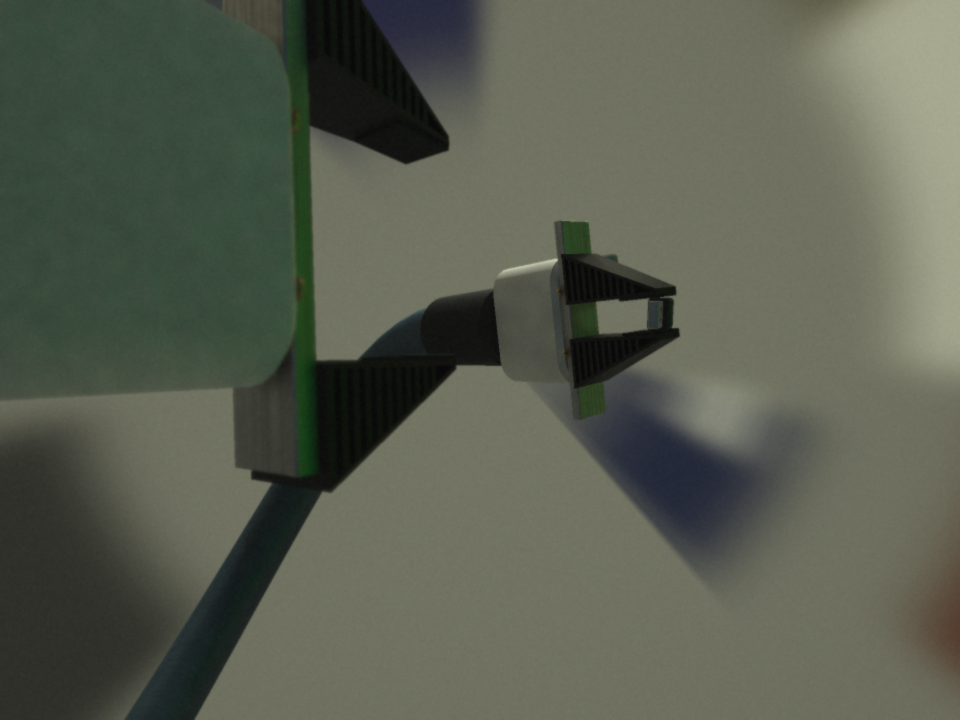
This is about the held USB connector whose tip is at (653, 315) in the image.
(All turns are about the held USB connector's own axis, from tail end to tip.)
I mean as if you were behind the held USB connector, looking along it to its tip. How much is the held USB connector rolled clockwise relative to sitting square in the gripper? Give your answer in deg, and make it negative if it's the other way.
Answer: -7
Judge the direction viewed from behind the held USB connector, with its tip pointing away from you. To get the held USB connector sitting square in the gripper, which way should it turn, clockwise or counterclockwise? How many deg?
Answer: Clockwise, 7 degrees
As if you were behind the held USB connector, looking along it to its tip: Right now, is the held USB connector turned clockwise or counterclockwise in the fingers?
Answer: Counterclockwise
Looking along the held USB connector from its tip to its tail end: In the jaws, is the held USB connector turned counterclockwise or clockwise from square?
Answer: Clockwise
